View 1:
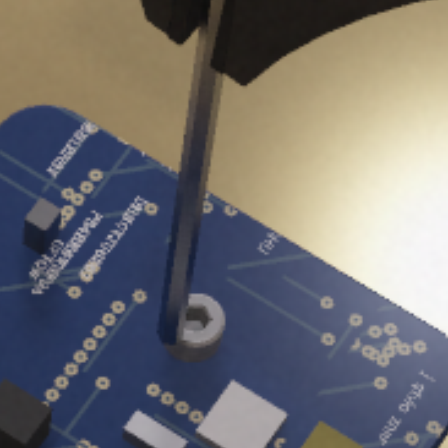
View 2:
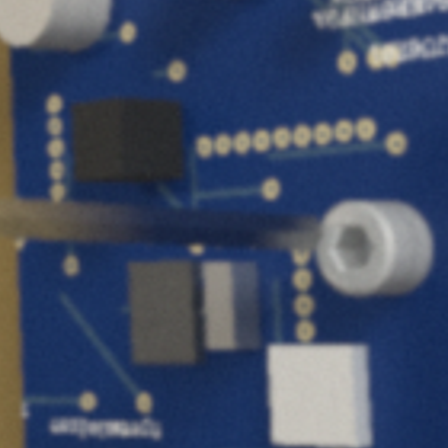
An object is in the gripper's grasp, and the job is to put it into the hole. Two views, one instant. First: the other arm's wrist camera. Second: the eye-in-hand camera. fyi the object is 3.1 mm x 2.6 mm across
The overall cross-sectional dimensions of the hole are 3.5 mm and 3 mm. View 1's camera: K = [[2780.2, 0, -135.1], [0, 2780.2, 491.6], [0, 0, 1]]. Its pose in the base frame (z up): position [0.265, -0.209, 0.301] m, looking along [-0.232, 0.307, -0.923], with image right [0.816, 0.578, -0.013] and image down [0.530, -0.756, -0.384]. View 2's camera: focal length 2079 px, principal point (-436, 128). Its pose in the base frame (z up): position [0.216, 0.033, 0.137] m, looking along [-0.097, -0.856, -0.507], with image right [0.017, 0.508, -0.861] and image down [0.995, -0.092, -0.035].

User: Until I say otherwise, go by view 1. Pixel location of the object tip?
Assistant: (169, 335)
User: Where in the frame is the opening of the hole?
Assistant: (195, 318)
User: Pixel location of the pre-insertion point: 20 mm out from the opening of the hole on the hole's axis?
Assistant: (212, 238)
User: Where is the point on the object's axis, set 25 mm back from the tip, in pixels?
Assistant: (185, 231)
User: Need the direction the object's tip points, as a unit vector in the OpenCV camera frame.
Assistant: [0.03, 0.40, 0.92]
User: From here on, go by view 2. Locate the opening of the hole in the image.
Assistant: (350, 247)
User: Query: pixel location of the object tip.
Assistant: (309, 233)
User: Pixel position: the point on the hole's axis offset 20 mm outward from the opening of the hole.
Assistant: (158, 246)
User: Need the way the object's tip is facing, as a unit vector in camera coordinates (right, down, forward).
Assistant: [0.86, 0.06, 0.50]
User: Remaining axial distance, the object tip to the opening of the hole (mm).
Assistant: 0.2 mm
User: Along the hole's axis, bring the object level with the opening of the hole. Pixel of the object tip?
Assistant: (310, 233)
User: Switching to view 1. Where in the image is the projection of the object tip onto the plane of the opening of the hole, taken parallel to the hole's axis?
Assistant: (169, 335)
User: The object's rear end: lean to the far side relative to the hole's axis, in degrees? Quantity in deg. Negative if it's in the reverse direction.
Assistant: 1
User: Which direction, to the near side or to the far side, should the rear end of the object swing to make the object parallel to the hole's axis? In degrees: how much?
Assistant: 1° to the near side
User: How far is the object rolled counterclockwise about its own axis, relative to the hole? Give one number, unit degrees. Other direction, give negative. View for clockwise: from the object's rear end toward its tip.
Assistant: -4
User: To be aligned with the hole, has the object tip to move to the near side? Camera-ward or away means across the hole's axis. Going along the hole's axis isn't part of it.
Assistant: No
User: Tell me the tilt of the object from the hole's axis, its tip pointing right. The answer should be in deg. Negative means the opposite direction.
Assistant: 1
